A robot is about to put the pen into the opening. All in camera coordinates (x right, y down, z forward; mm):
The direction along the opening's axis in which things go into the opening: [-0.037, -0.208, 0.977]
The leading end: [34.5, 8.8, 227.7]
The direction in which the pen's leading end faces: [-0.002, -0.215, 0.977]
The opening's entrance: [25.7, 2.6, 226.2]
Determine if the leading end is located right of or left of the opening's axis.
right

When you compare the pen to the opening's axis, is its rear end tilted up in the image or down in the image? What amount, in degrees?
0°

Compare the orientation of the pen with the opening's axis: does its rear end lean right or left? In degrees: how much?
2° left

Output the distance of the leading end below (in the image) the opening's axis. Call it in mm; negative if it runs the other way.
+6.4
